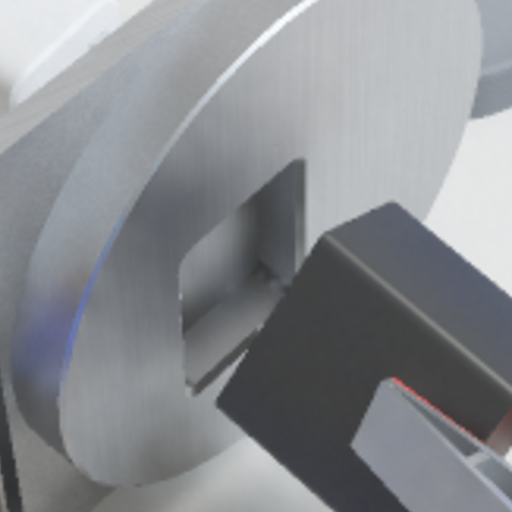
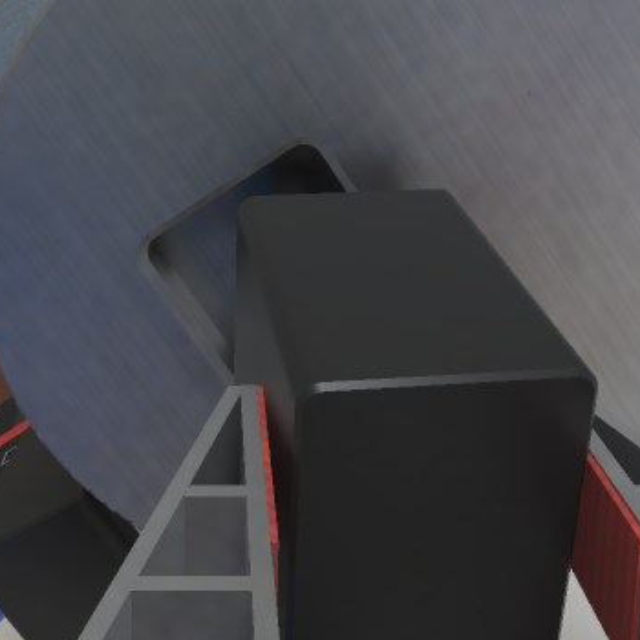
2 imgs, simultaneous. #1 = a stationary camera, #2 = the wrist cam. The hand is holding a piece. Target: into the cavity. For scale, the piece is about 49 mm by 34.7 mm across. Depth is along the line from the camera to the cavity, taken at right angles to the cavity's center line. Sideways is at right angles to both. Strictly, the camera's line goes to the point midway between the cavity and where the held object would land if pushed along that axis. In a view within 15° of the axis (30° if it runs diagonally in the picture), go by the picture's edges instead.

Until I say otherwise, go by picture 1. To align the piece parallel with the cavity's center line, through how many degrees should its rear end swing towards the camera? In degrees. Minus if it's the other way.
9.1
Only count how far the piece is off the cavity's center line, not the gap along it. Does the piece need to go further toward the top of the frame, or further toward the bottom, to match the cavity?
Further toward the bottom
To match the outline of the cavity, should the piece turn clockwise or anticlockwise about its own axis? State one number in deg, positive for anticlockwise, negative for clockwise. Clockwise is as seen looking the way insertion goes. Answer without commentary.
34.2
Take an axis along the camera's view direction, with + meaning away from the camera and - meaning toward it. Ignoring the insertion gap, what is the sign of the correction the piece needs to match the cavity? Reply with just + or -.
-
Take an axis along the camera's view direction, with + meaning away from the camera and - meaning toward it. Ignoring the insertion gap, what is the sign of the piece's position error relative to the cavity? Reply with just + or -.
+
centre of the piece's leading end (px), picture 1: (304, 300)
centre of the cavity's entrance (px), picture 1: (245, 279)
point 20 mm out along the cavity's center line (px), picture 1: (316, 332)
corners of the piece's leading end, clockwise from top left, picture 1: (321, 232), (393, 199), (288, 362), (212, 405)
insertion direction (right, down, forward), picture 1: [-0.73, -0.47, 0.49]
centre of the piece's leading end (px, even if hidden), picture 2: (339, 328)
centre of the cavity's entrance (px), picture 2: (303, 308)
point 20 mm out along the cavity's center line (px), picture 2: (314, 358)
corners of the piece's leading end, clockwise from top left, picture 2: (240, 198), (451, 190), (428, 443), (236, 456)
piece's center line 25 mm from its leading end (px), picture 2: (379, 422)
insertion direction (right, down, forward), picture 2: [0.00, -0.20, 0.98]
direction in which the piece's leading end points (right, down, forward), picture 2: [-0.11, -0.33, 0.94]
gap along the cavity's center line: 12 mm
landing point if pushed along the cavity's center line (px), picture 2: (331, 299)
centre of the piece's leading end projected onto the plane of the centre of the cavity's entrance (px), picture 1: (261, 269)
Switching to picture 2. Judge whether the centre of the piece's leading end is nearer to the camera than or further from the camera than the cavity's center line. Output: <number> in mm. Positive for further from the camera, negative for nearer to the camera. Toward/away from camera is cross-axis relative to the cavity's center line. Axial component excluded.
0
